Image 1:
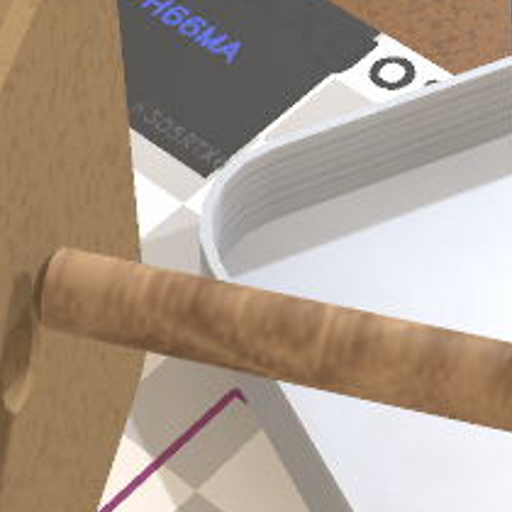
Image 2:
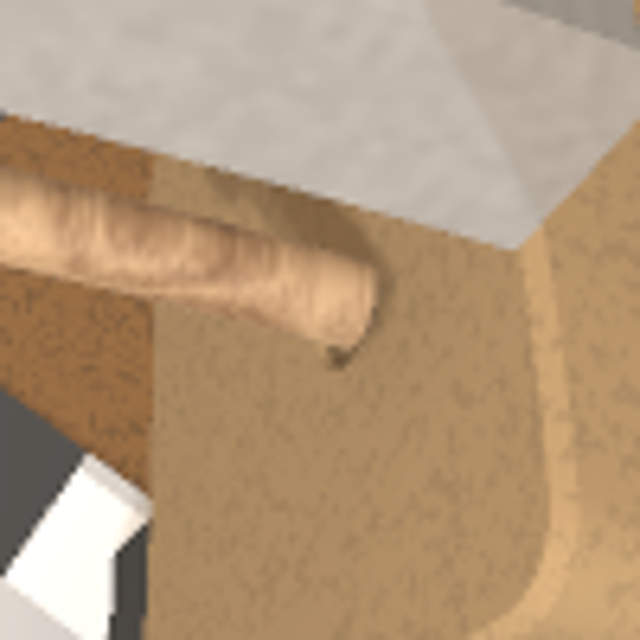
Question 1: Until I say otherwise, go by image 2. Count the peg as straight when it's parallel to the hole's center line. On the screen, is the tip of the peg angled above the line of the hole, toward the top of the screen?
No
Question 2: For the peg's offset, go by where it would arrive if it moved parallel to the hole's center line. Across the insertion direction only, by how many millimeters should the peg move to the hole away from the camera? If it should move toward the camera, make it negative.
+7 mm
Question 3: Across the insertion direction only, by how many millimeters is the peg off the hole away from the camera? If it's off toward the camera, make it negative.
-7 mm
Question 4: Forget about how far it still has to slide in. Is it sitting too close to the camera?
Yes
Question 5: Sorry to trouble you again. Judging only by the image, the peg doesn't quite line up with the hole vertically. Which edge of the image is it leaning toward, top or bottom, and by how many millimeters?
Top, 1 mm
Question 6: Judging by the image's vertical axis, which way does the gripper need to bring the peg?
Down
